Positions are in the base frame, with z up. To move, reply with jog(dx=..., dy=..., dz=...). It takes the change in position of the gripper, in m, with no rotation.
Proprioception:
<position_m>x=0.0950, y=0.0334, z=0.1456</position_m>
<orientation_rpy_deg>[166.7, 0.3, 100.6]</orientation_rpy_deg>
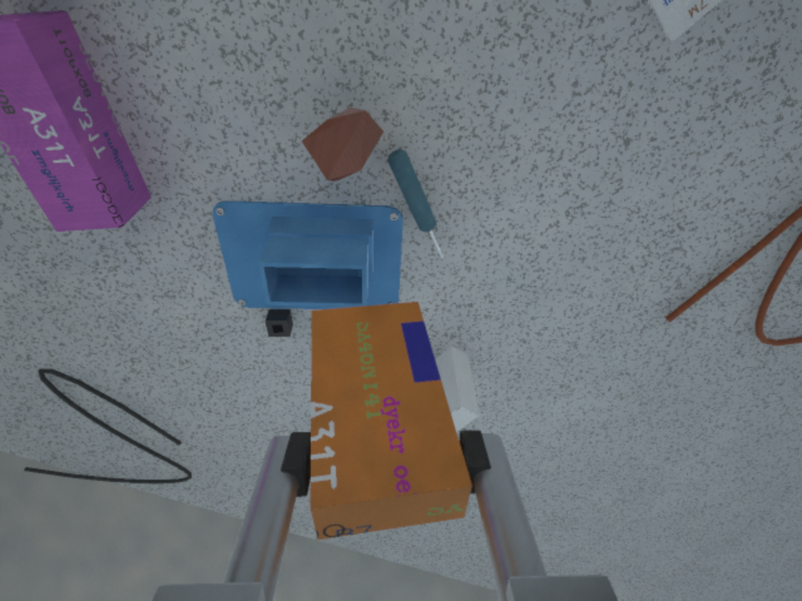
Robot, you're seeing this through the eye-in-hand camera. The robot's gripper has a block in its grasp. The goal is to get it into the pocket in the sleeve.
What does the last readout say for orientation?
[166.7, 0.3, 100.6]
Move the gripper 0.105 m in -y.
jog(dx=0.0000, dy=-0.1050, dz=0.0000)
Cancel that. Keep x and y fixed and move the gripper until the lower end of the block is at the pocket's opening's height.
jog(dx=0.0000, dy=0.0000, dz=-0.0337)
